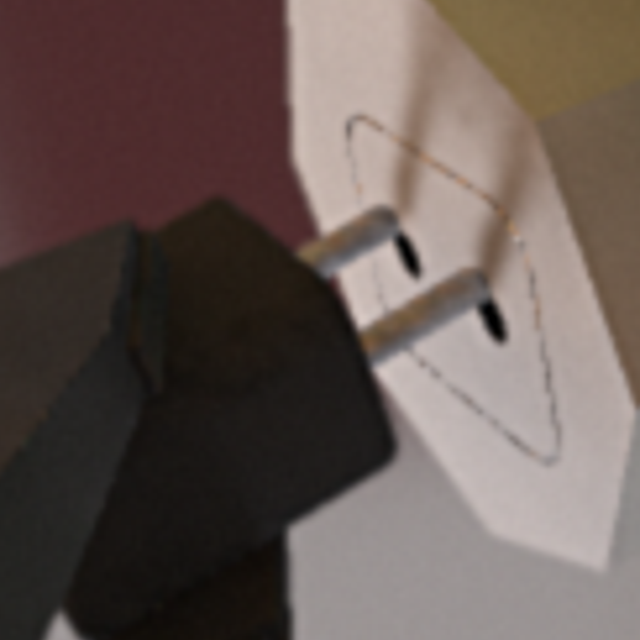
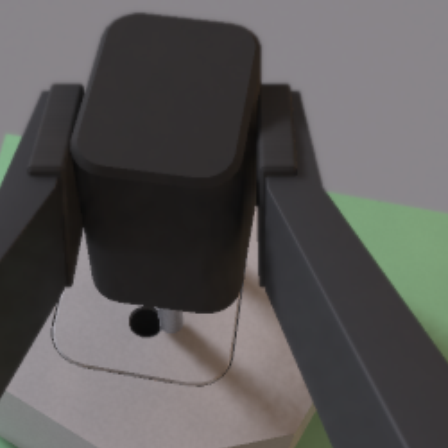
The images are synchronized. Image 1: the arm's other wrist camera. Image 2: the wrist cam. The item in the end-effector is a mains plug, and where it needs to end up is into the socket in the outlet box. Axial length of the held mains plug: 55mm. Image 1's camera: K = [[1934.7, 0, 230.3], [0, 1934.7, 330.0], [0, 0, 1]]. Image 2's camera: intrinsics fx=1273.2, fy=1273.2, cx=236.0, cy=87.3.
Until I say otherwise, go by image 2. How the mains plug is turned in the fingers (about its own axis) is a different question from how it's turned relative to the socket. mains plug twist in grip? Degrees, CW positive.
+9°
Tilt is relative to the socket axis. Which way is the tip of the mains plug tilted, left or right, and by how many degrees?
Right, 8 degrees
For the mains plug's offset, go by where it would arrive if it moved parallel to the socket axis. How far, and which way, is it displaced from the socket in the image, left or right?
4.8 mm right
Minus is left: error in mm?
4.8 mm
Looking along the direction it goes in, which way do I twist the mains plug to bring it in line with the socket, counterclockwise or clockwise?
Twist it 2° counterclockwise.
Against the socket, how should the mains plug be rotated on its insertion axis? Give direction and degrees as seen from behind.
Anticlockwise 2°
